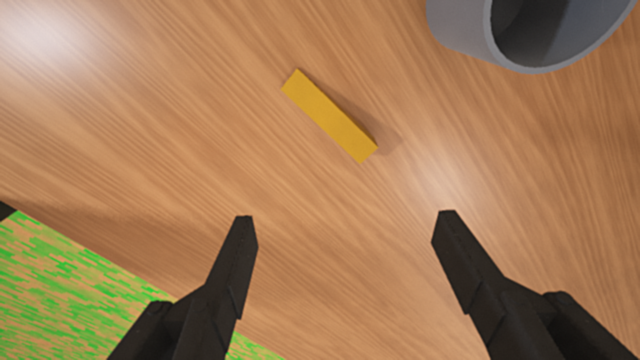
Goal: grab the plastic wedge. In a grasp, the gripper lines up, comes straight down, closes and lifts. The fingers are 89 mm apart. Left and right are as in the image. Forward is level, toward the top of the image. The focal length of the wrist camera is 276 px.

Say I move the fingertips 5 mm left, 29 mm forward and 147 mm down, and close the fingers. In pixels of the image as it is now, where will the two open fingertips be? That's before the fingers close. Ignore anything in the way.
(277, 93) and (377, 90)

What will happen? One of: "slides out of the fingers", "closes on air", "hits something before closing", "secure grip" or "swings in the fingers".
slides out of the fingers

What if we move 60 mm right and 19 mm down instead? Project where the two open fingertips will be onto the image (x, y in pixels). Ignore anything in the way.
(369, 207) and (529, 202)

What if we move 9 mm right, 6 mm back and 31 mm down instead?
(280, 202) and (427, 198)
